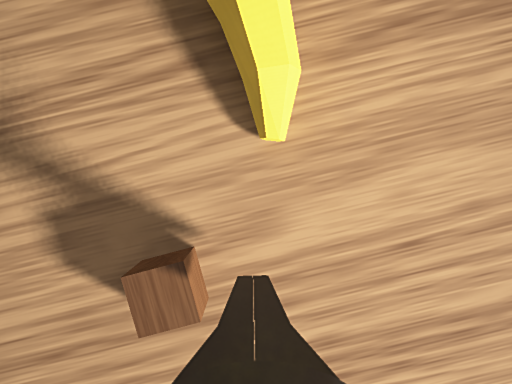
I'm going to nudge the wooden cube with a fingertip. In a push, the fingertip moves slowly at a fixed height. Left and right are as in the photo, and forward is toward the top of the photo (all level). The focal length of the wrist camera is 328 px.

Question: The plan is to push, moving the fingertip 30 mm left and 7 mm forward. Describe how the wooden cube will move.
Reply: It slides, and turns counterclockwise by about 25° (seen from above).
